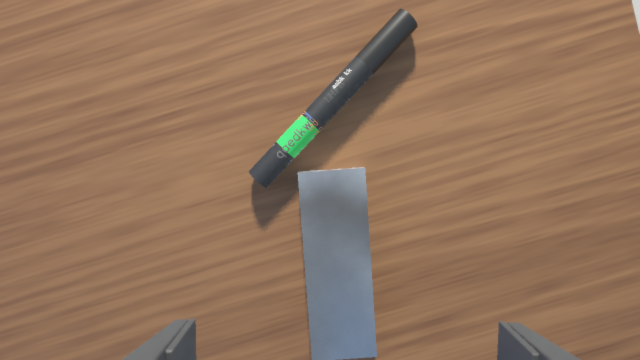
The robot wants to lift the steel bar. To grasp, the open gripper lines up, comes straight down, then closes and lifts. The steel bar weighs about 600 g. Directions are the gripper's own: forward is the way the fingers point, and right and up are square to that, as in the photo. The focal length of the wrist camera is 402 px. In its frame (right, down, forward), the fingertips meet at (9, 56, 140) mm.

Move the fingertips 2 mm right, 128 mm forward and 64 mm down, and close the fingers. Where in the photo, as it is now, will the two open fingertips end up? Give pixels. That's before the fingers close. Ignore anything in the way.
(258, 341) and (412, 342)

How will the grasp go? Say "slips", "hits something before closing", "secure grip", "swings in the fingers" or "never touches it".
swings in the fingers

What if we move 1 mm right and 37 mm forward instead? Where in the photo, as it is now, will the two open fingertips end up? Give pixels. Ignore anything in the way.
(223, 300) and (462, 302)
